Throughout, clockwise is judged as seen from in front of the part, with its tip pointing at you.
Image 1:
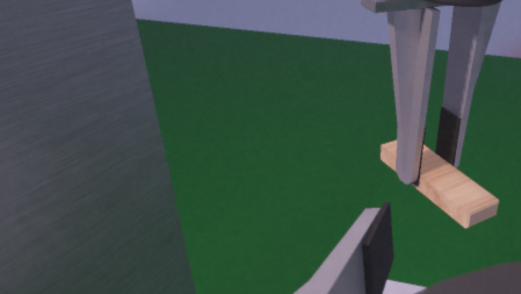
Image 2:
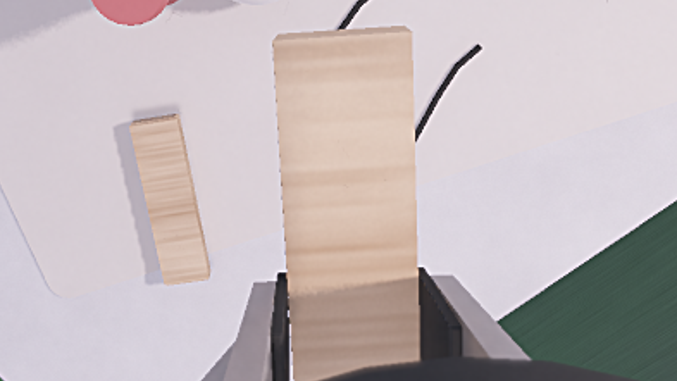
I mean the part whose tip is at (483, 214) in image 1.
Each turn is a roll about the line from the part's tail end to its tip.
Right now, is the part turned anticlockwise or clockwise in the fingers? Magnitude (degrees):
anticlockwise, 2 degrees
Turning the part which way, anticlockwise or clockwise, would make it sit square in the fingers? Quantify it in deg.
clockwise, 2 degrees
